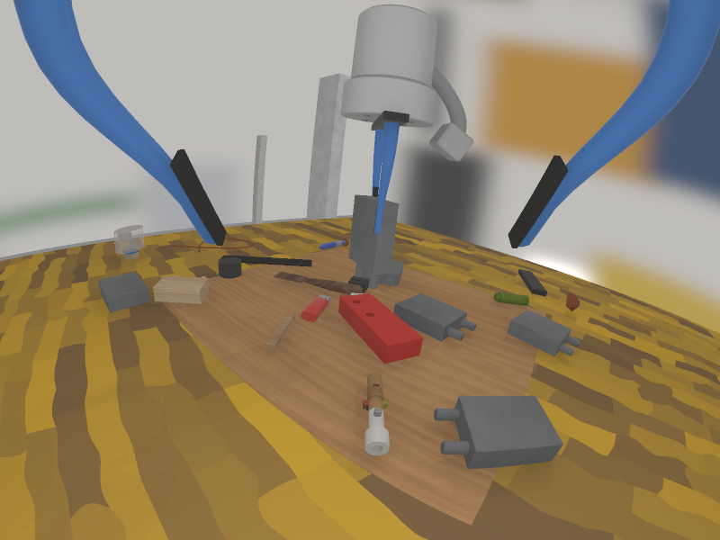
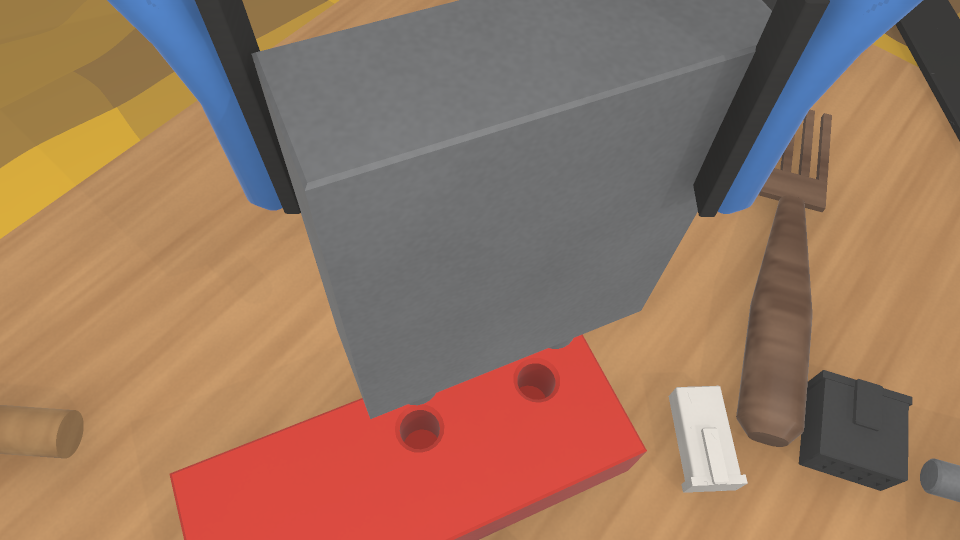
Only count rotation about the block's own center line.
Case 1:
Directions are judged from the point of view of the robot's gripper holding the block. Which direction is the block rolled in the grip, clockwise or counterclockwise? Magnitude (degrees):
Counterclockwise, 24 degrees

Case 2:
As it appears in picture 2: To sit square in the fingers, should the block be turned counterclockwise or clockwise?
Clockwise

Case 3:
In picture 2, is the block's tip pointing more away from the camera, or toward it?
Away

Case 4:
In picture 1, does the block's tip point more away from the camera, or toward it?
Away

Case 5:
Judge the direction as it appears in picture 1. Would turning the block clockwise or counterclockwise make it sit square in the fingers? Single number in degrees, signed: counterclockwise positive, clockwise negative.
-24
